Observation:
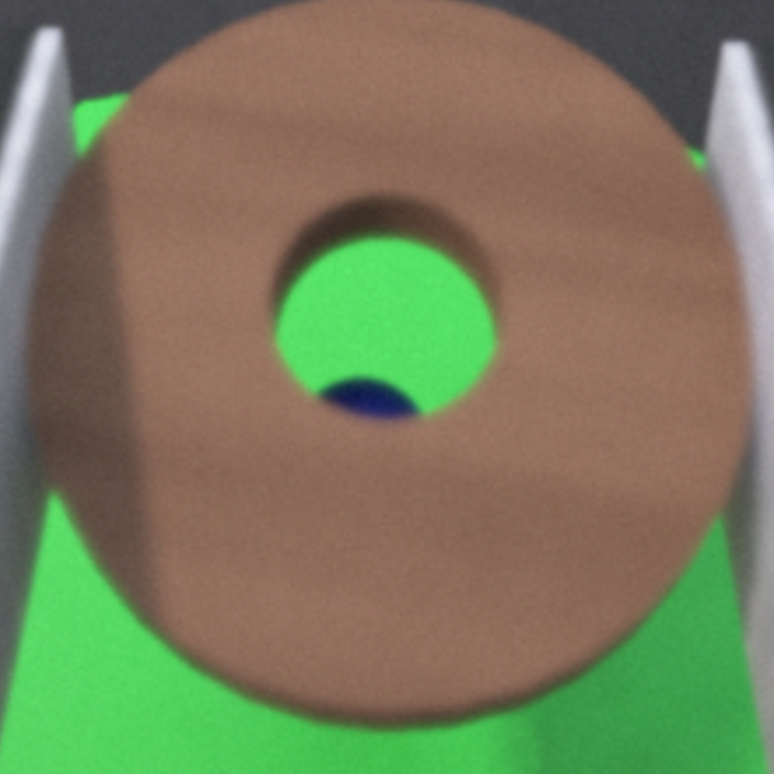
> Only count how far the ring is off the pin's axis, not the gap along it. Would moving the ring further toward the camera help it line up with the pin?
Yes
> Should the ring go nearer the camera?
Yes
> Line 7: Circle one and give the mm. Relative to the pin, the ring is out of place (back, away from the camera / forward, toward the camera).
Back, away from the camera, 1.3 mm
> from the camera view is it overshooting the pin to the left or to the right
to the right
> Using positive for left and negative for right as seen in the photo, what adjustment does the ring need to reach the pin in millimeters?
+1.1 mm
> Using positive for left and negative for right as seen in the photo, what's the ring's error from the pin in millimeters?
-1.1 mm
